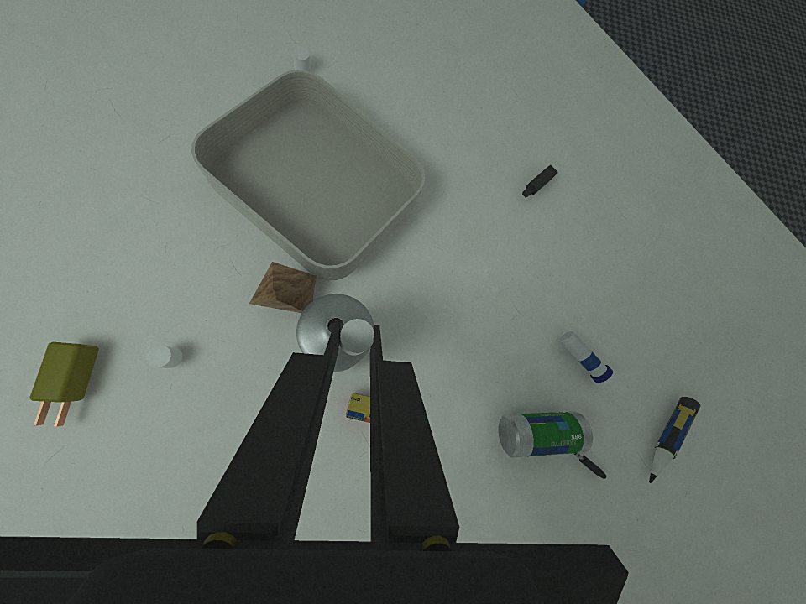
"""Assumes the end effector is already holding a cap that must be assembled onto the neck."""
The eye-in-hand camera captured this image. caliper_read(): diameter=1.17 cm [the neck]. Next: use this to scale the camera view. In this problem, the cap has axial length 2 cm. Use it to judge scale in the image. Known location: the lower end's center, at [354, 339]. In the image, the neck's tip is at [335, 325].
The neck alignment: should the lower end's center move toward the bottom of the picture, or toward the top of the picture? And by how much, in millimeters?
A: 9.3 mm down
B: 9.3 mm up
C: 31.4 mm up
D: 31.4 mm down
B
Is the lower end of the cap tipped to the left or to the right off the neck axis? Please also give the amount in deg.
2° left
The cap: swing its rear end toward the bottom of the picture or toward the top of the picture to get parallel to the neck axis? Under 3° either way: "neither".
neither
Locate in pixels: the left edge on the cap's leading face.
[338, 339]
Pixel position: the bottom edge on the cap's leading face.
[353, 355]
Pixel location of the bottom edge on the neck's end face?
[335, 335]
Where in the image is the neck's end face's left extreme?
[325, 325]
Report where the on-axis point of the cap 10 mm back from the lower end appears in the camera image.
[355, 337]
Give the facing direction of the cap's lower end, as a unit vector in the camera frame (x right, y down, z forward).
[-0.22, 0.23, 0.95]
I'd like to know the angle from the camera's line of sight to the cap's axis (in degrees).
8
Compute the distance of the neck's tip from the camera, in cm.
19.5 cm
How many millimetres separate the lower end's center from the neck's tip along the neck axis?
Hard to tell from nearly end-on: roughly 0 to 18 mm. A side view would settle it.
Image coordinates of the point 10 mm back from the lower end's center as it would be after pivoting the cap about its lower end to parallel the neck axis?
[355, 337]
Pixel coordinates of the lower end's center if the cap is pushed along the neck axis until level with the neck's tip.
[353, 341]
